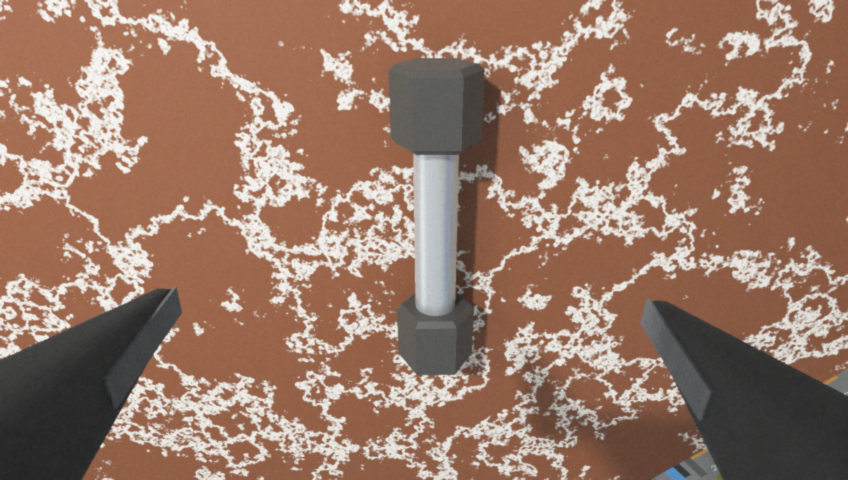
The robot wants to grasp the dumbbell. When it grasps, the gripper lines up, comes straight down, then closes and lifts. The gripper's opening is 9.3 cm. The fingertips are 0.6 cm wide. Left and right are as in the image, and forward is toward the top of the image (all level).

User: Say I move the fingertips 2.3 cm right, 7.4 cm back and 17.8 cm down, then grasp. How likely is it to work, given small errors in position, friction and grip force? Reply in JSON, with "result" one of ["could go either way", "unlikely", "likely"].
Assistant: {"result": "could go either way"}

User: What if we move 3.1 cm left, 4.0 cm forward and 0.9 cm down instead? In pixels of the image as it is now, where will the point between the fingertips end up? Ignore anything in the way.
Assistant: (237, 95)

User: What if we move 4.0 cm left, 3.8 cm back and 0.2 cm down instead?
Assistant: (247, 436)
